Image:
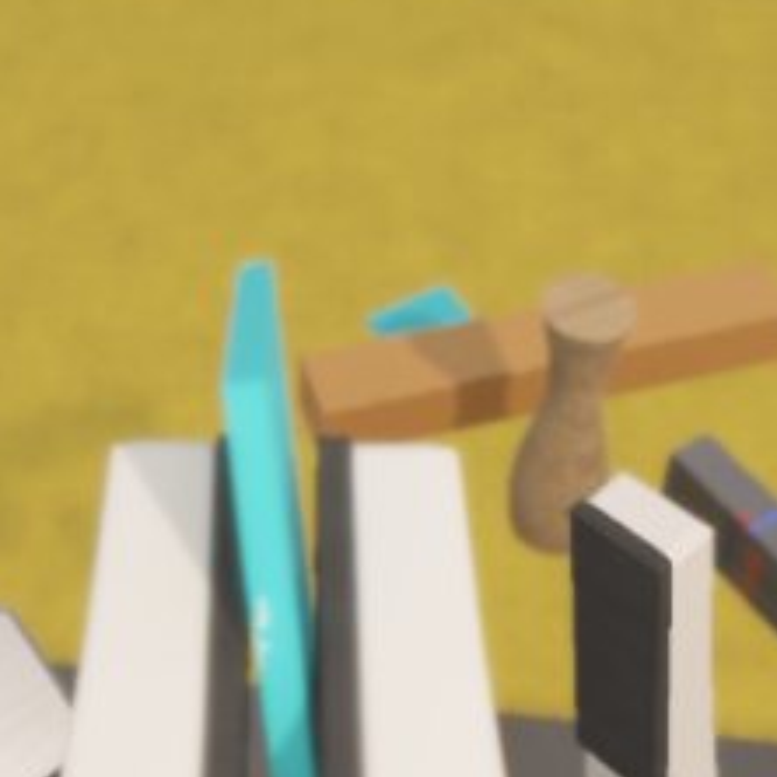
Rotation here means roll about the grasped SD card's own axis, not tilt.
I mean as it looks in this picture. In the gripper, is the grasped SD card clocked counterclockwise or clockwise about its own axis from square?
Counterclockwise
